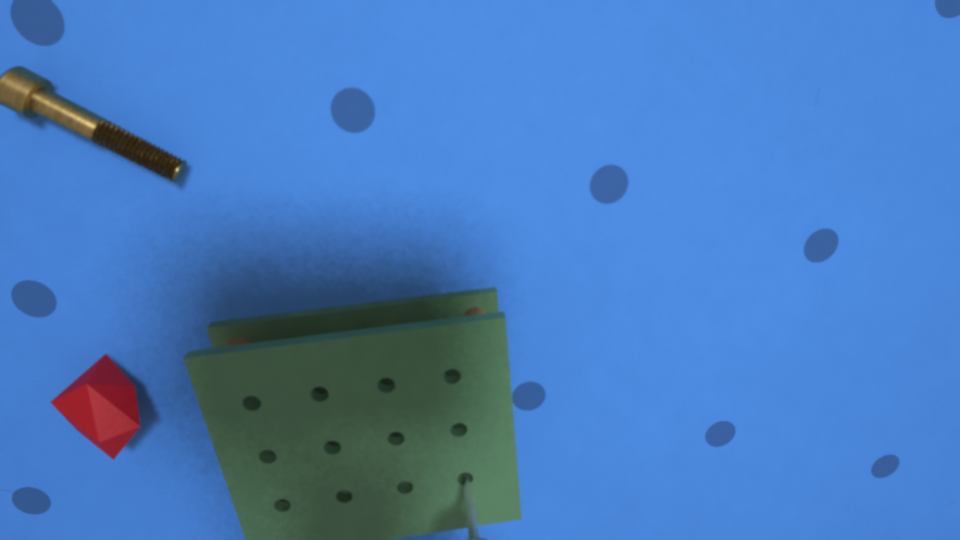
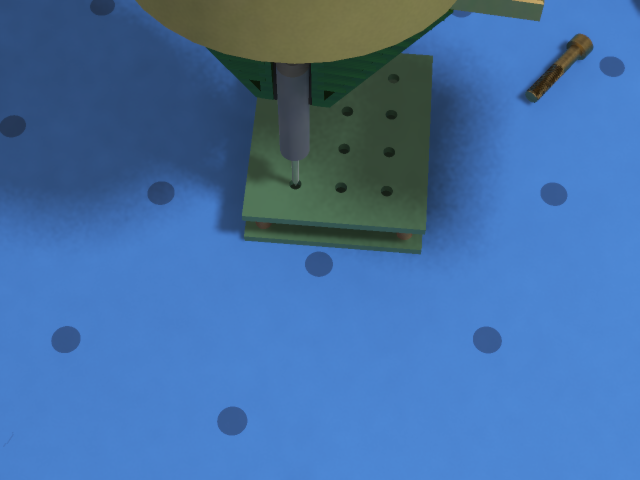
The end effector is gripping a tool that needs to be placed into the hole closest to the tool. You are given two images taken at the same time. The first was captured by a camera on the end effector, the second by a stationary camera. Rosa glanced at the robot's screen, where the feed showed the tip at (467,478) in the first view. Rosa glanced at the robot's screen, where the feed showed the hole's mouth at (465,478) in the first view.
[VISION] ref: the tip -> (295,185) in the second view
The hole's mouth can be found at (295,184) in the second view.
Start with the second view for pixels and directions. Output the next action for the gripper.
It's lined up and straight, so guide it straight in.
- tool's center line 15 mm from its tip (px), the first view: (473,531)
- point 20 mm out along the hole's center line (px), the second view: (294,148)
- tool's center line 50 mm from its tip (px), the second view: (293,87)
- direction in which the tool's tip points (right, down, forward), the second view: [-0.01, 0.46, 0.89]
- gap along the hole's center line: 0.2 mm
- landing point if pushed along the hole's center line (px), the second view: (295,185)
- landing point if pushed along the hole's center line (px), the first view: (467,478)
